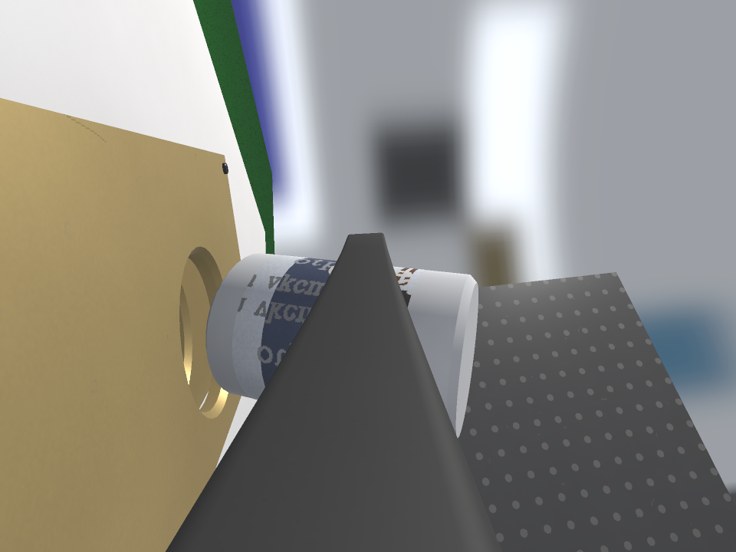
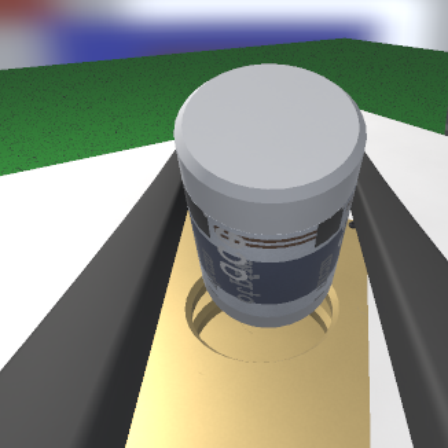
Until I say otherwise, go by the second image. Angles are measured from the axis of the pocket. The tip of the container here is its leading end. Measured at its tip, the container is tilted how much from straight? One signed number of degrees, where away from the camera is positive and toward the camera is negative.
+27°
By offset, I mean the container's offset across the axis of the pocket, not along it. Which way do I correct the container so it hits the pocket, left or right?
left
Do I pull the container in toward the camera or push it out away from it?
Pull it in toward the camera, 5.8 mm.
